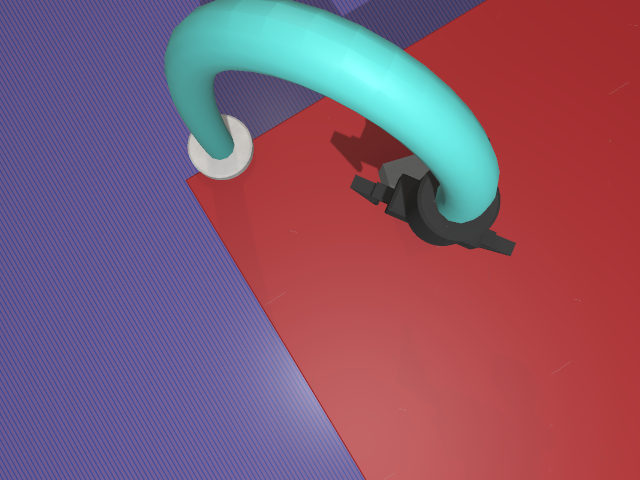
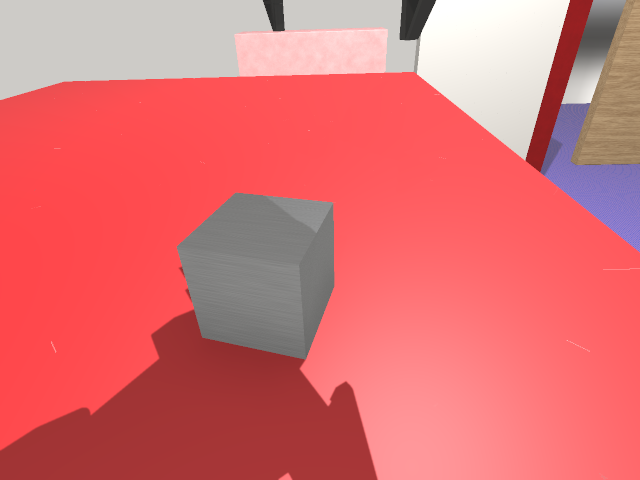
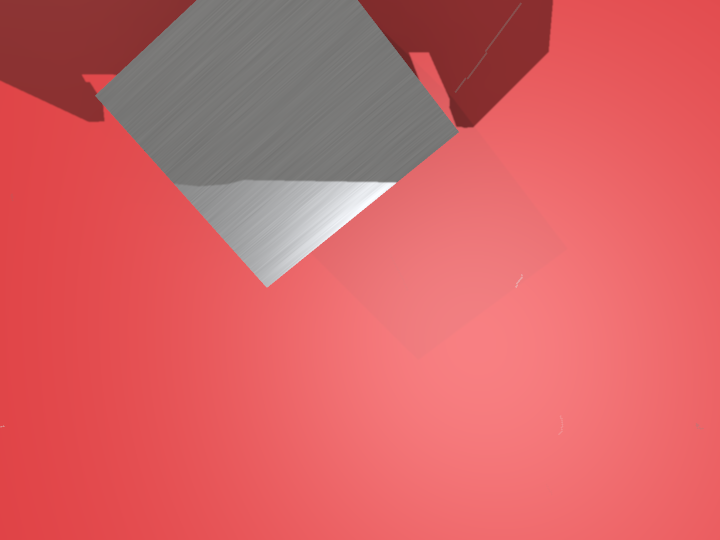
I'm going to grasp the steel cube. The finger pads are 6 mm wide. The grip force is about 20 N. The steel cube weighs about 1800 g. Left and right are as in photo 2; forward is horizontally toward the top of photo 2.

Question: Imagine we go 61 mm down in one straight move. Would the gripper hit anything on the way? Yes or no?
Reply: No
